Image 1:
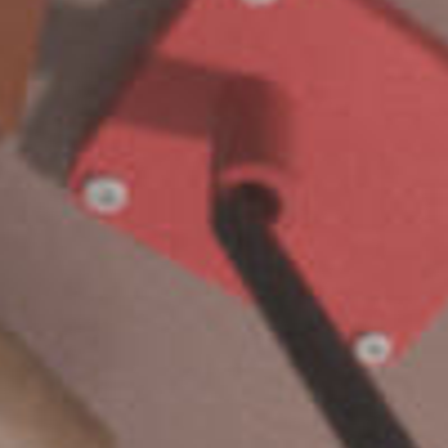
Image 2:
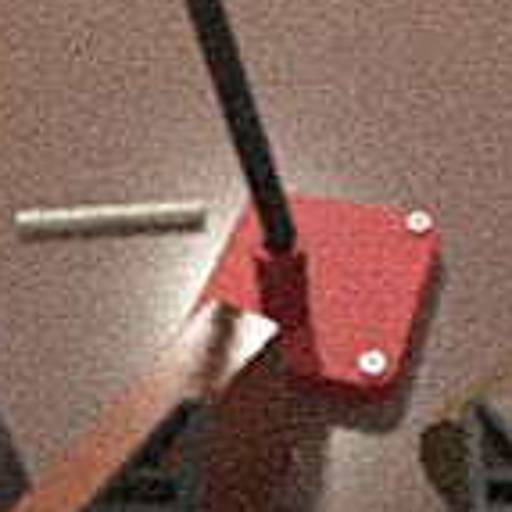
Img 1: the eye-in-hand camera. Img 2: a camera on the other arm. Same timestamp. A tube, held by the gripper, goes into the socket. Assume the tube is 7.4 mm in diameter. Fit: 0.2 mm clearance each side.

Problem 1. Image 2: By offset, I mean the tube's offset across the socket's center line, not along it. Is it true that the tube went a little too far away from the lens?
No

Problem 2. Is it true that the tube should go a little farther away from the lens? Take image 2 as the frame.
Yes

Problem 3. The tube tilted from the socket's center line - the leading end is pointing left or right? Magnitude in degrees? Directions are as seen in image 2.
12° right

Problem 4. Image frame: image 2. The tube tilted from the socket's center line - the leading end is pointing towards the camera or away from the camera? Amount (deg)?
15° towards

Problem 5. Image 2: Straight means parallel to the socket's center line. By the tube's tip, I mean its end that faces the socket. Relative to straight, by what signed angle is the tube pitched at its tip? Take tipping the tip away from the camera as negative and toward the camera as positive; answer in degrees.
+15°
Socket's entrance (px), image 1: (253, 205)
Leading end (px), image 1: (234, 220)
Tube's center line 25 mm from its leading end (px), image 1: (290, 308)
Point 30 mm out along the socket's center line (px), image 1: (249, 343)
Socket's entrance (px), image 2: (278, 243)
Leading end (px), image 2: (282, 239)
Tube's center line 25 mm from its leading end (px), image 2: (248, 137)
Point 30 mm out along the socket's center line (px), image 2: (268, 135)
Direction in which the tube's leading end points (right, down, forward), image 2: [0.25, 0.81, 0.53]
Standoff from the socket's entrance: 3.1 mm
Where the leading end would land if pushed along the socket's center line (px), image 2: (283, 250)
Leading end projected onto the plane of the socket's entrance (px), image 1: (235, 207)

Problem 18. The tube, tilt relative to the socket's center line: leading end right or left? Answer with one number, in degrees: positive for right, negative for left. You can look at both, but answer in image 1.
-17

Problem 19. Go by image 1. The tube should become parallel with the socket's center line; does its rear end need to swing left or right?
Left
